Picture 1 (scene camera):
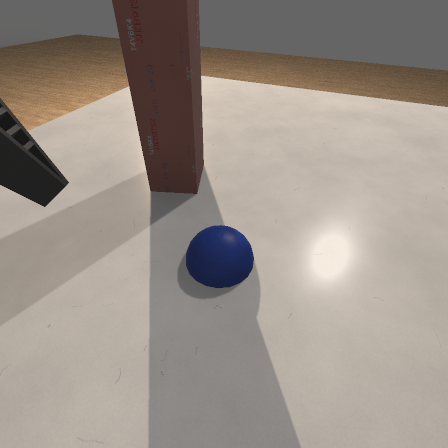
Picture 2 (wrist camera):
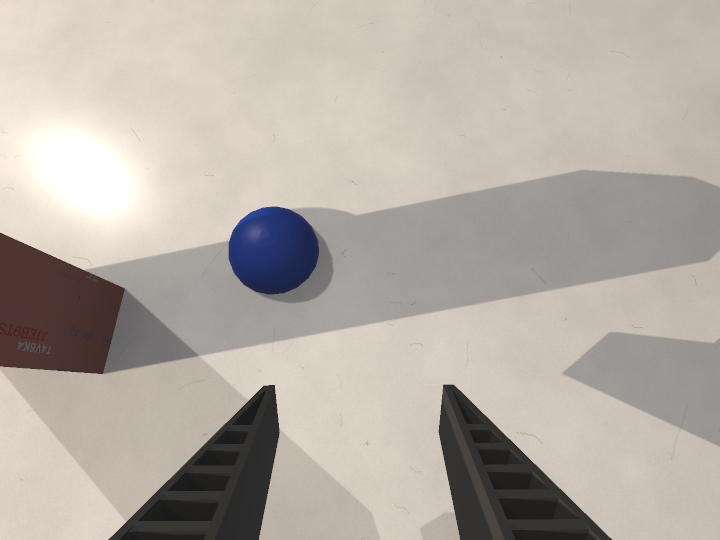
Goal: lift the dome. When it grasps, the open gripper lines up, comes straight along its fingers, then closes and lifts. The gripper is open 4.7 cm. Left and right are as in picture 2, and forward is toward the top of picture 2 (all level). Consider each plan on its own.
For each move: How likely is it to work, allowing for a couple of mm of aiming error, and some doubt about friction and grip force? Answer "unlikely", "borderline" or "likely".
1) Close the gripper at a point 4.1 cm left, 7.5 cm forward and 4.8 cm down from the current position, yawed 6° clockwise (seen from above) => borderline
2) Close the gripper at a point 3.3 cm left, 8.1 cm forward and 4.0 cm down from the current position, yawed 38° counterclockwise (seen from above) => unlikely
